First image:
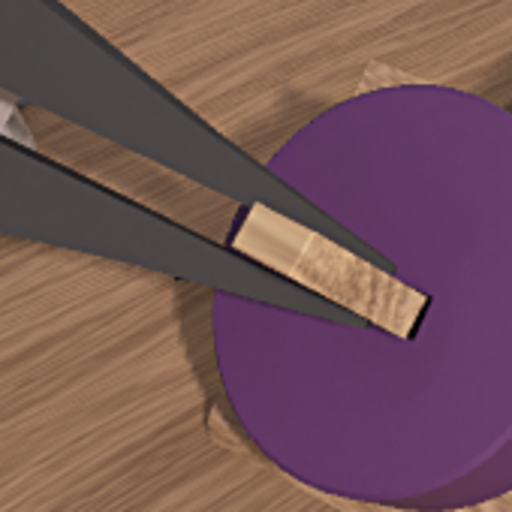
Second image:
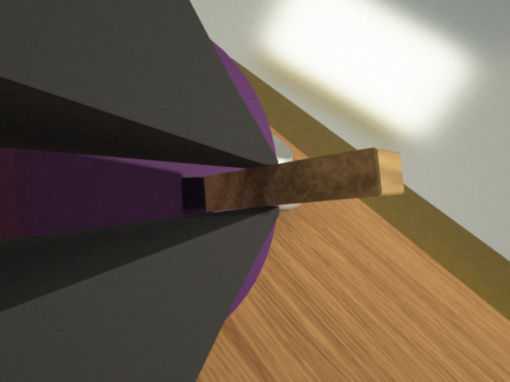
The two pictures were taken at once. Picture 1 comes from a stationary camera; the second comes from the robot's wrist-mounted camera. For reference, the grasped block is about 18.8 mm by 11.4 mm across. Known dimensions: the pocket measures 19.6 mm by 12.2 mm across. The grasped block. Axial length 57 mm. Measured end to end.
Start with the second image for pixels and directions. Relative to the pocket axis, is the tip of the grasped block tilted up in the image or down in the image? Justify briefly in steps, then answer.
Tip at [223, 193]
50 mm back along its center line: [365, 175]
If it were straight, that would be at [366, 191]
The difference has a component of 16.3 px up in the image
At about 3.82 px/mm, that's 16.3 / 3.82 = 4.3 mm
Its back end leans asin(4.3 / 50) = 5° that way, so its tip points down in the image
Final answer: Down
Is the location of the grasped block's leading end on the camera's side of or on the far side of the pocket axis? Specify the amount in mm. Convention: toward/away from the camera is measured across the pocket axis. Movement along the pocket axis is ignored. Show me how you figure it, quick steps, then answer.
The second image: tip at [223, 193], pocket at [203, 194]
The first image: tip at [388, 303], pocket at [393, 305]
Let g be the gap along the axis, d the offset away from the second image's camera, and s the offset downward in the second image
s ≈ -0.3 mm
In the second image it looks 6.8 mm out along the axis: 0.71 g + 0.71 d = 6.8
In the first image it looks 1.4 mm out along the axis: 0.53 g - 0.84 d + 0.11 s = 1.4
Solving: g = 6.9 mm, d = 2.7 mm
Final answer: 2.7 mm to the far side
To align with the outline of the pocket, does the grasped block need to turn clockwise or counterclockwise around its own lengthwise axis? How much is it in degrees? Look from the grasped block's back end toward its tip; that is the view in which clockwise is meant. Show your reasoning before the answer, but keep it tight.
Across its tip, its midline runs from [222, 178] to [224, 208]
Matched to the pocket, that would run from [221, 178] to [225, 208]
So it's rolled about 2° clockwise
Final answer: 2° counterclockwise
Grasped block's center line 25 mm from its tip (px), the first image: [339, 276]
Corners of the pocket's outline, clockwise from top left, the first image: [373, 269], [433, 297], [413, 342], [354, 314]
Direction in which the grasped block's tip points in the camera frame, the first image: [0.39, 0.37, 0.84]
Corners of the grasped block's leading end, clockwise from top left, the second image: [203, 178], [238, 178], [241, 206], [206, 209]
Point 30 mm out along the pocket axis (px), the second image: [275, 193]
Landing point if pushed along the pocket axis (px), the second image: [208, 193]
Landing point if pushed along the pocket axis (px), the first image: [401, 308]
